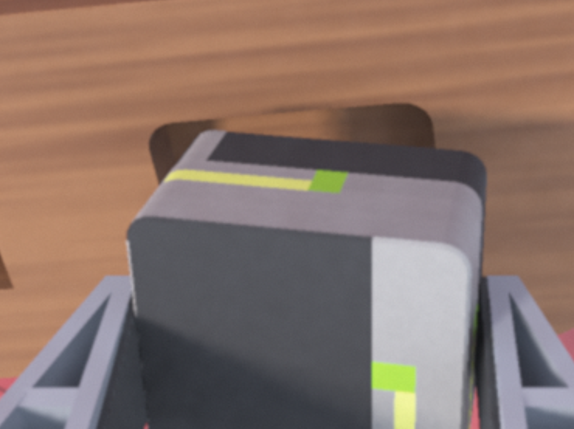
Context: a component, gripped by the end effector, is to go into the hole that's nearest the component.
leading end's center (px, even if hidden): (339, 266)
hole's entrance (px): (307, 227)
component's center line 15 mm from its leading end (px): (312, 336)
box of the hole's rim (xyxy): [142, 99, 453, 336]
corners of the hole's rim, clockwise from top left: (142, 125), (430, 99), (453, 317), (200, 336)
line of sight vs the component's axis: 36°
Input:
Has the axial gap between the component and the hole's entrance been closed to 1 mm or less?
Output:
no
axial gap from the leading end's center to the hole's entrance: 14 mm
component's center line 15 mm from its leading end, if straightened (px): (332, 349)
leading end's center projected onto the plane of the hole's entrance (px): (344, 203)
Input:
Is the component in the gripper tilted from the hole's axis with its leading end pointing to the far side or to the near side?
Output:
far side
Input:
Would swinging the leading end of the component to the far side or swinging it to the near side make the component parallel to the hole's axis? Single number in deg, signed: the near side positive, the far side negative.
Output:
6
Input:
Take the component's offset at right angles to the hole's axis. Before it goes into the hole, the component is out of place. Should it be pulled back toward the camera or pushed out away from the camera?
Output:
Pushed out
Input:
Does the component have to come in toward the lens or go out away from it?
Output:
out
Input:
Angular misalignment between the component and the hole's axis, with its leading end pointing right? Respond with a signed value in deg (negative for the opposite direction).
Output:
10
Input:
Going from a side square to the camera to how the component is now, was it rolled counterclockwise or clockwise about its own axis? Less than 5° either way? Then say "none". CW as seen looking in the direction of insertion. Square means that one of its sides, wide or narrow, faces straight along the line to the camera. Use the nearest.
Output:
counterclockwise
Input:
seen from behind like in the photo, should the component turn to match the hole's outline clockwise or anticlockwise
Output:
anticlockwise
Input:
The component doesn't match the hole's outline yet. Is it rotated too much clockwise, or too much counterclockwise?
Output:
It's rotated too much clockwise.
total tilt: 11°
